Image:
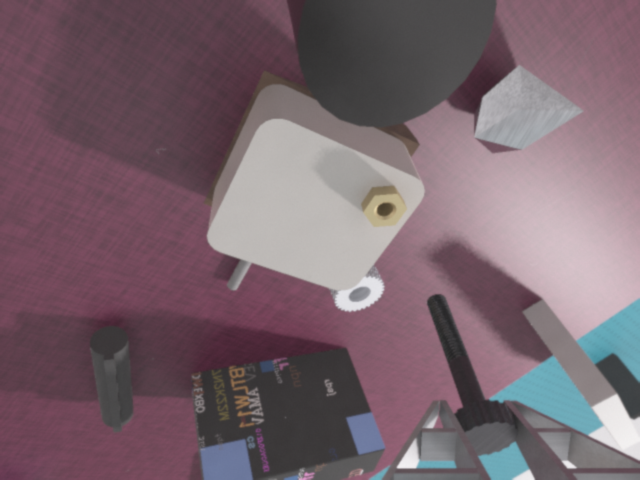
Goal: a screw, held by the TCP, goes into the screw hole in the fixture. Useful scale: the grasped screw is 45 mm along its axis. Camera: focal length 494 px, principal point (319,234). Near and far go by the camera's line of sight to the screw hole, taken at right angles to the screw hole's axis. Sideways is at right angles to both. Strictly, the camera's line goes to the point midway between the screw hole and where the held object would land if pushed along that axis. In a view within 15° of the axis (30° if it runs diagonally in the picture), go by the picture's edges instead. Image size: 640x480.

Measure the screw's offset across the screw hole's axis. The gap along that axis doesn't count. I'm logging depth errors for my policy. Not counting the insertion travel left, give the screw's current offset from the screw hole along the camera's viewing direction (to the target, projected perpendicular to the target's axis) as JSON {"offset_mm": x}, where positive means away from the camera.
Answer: {"offset_mm": 5.9}
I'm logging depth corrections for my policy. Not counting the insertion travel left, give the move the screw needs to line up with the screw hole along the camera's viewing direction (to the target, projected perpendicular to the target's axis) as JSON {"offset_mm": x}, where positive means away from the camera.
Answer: {"offset_mm": -5.9}
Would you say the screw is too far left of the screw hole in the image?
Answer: No
